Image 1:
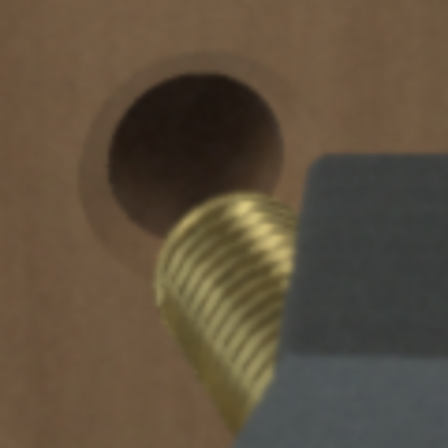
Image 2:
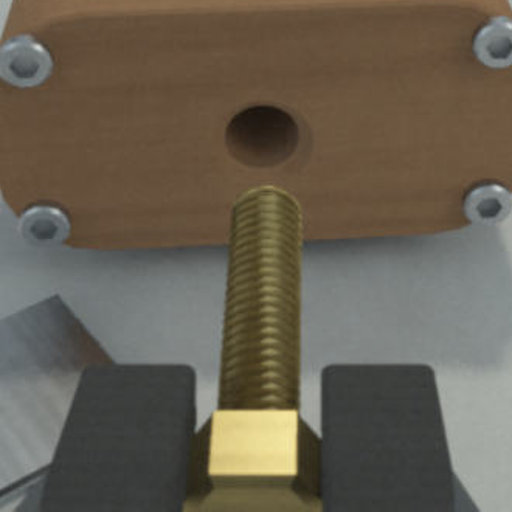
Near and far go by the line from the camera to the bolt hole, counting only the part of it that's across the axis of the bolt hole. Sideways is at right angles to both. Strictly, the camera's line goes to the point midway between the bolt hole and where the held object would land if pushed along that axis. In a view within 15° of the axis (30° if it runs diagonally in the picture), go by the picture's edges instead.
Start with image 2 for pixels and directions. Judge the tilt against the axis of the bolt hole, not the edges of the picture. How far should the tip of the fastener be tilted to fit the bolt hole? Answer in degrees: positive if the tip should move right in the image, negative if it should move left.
-4°
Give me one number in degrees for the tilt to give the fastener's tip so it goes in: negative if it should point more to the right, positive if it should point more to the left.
+4°
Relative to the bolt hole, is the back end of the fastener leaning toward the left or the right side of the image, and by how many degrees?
Toward the left side, 4 degrees
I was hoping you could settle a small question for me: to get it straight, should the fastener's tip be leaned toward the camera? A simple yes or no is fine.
No
